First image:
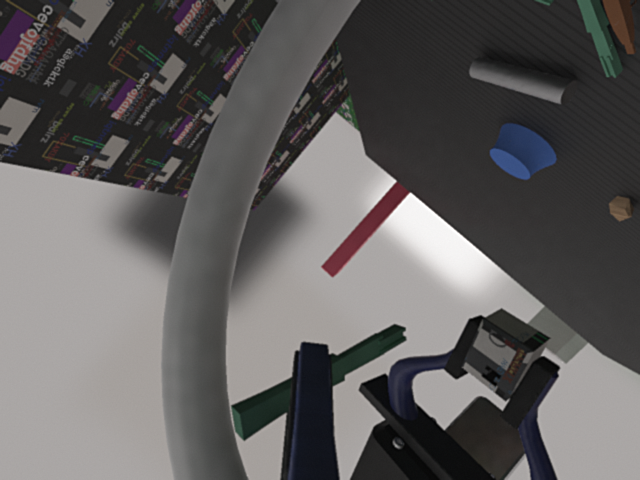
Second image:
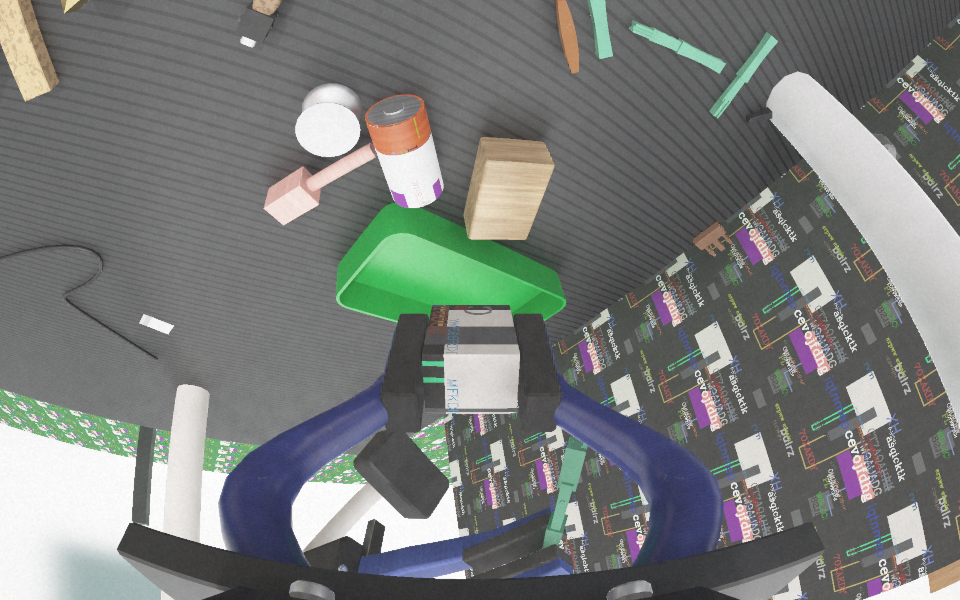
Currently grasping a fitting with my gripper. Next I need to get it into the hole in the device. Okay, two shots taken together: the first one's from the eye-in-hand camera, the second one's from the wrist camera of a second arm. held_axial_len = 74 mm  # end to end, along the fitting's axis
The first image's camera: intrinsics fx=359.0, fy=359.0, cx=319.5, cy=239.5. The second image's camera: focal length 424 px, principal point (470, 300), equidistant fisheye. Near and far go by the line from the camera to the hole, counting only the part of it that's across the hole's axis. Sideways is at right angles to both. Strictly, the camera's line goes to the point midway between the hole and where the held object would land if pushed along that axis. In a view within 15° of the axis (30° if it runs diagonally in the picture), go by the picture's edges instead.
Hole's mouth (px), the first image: (491, 375)
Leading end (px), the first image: (400, 331)
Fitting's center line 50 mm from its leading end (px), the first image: (304, 385)
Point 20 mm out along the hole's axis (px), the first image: (462, 397)
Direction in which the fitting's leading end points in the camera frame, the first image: [0.77, -0.19, 0.61]
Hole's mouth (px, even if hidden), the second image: (463, 399)
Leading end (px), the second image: (577, 443)
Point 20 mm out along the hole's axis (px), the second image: (463, 460)
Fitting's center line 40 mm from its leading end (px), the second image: (554, 531)
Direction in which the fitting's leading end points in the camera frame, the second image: [0.04, -0.93, -0.37]
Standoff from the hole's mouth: 20 mm
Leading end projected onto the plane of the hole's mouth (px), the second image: (588, 383)
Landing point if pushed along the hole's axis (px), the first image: (430, 317)

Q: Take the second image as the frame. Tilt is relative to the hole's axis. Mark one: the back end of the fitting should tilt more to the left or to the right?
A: right

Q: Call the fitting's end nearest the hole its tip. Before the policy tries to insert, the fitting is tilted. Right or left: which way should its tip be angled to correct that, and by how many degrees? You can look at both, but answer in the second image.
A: Left, 2 degrees

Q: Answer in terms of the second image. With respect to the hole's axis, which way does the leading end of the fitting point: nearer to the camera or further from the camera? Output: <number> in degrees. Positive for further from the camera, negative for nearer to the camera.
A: +1

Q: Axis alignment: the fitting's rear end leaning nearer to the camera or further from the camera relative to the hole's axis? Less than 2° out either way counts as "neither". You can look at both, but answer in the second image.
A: neither

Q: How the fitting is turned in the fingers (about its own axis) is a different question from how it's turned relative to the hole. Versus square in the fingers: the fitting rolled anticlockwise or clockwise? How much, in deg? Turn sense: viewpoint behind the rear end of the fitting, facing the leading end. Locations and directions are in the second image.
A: Anticlockwise, 22°

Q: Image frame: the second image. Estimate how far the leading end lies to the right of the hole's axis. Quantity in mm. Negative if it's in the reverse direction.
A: +30

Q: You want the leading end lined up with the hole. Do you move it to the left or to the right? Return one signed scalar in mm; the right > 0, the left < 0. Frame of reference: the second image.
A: -30

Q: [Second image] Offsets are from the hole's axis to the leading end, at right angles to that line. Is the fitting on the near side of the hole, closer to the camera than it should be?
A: No

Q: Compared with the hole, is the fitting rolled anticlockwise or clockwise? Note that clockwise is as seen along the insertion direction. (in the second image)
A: Anticlockwise
